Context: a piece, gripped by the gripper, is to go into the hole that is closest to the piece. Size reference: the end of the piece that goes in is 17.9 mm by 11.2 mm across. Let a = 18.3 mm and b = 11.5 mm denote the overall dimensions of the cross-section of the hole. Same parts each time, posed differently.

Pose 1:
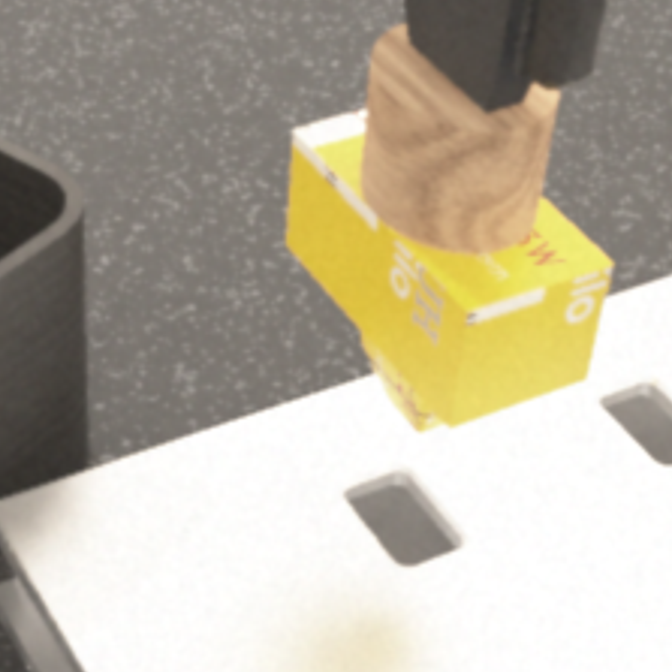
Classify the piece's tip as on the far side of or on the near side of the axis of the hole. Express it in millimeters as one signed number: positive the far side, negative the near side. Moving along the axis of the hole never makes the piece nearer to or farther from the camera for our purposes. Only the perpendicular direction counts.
+0.1
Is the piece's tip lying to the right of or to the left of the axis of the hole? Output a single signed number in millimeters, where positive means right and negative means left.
-0.1
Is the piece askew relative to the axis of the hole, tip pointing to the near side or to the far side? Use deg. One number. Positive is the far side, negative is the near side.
0
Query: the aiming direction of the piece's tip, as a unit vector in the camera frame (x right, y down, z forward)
[-0.06, 0.73, 0.68]
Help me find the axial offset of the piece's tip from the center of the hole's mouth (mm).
20.6 mm

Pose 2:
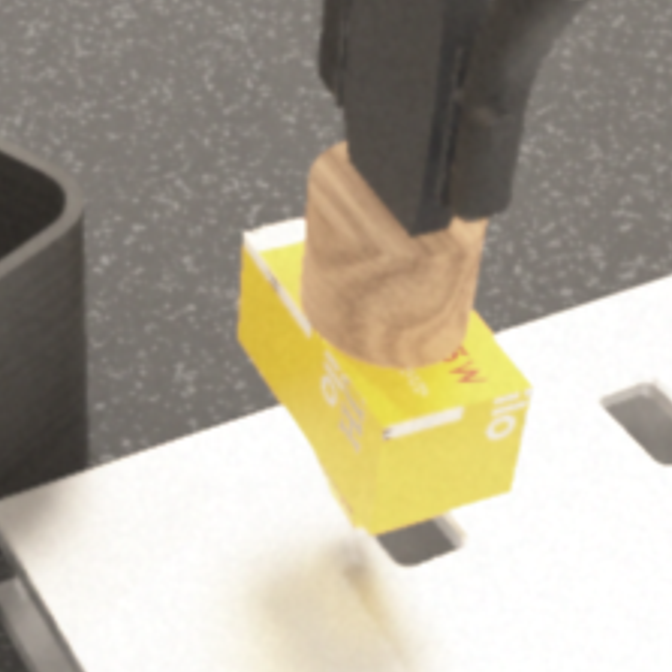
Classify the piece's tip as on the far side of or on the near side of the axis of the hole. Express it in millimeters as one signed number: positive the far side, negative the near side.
-4.7
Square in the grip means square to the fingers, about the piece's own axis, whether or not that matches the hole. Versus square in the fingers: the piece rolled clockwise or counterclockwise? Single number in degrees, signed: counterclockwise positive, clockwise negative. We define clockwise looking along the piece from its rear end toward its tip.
-5
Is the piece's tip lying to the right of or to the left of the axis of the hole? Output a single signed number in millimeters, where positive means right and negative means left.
-6.7
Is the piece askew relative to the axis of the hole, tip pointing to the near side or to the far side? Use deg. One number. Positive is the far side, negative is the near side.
0
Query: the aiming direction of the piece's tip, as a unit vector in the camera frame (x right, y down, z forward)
[-0.07, 0.73, 0.68]
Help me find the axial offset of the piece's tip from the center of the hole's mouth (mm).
5.2 mm

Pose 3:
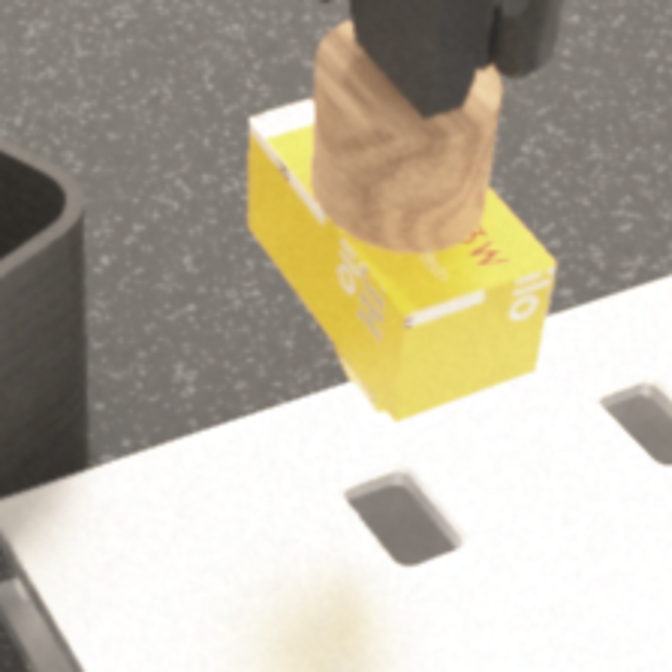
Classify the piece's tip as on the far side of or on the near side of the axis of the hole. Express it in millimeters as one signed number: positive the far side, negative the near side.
+4.1
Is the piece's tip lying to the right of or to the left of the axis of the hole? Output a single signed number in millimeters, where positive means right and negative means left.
-5.9
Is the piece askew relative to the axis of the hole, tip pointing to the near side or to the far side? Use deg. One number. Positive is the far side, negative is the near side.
+5
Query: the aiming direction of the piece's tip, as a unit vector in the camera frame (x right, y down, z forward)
[-0.03, 0.68, 0.74]
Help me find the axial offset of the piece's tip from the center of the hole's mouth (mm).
20.0 mm

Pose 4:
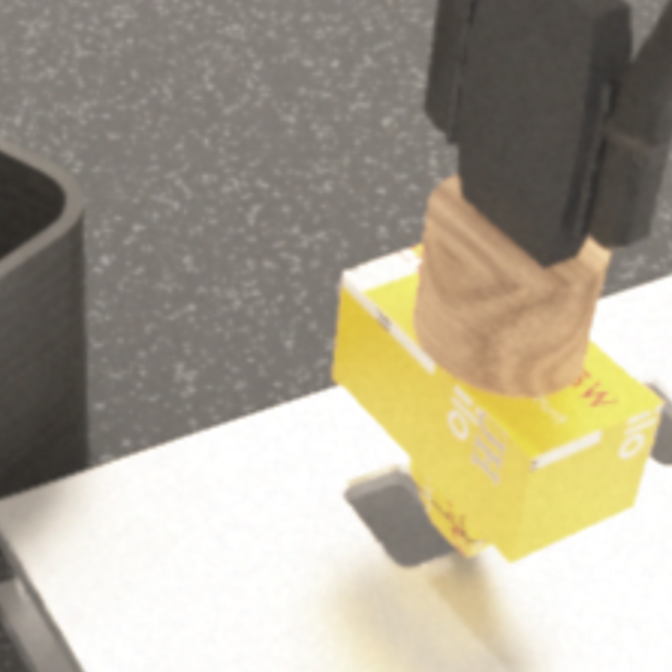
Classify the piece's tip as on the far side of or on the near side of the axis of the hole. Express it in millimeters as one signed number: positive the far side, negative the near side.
-3.9
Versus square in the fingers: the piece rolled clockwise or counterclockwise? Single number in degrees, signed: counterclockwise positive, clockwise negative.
-5
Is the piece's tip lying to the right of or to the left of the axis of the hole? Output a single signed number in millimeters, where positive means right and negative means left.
+8.9
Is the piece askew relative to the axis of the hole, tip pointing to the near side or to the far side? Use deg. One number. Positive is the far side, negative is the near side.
0
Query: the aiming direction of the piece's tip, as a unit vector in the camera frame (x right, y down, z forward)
[-0.07, 0.73, 0.68]
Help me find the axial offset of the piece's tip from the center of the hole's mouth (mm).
2.4 mm

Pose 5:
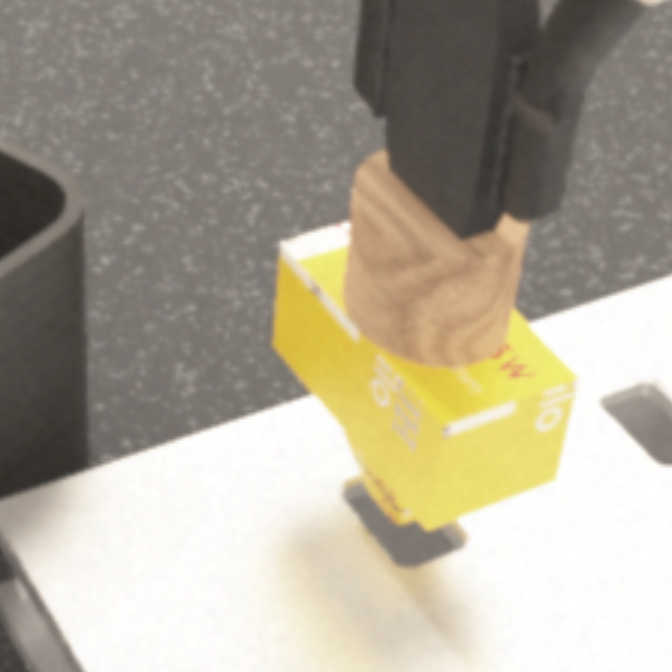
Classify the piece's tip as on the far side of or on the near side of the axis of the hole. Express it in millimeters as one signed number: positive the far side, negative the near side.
+1.5
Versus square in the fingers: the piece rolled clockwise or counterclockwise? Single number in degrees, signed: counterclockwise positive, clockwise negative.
-6
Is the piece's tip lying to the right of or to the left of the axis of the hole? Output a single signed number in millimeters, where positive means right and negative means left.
-1.2
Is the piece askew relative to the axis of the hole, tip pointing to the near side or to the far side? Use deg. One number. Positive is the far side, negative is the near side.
0
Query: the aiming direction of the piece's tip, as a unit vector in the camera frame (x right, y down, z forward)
[-0.07, 0.73, 0.68]
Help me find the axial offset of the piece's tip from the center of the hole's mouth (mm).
0.9 mm
